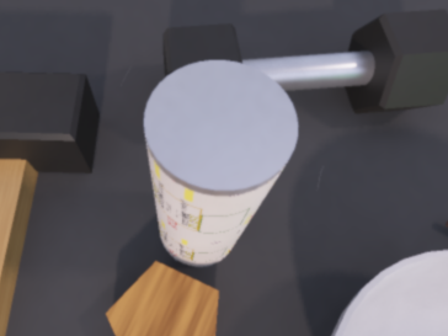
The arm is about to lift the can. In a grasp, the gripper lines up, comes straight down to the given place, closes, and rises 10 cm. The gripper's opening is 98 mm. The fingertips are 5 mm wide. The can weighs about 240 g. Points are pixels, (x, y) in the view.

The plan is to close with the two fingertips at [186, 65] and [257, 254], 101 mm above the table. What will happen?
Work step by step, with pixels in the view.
Way in: clear.
The fingers overlap it by 33 mm from their tips.
Width at the pads: 53 mm
Once gripped, the pads press on it about 5° from head-on.
Weight: about 240 g
Center of mass: [205, 193], 5 mm horizontally from the middle of where it's gripped
The pads can hold that.
Answer: It's held firmly, and lifts cleanly.
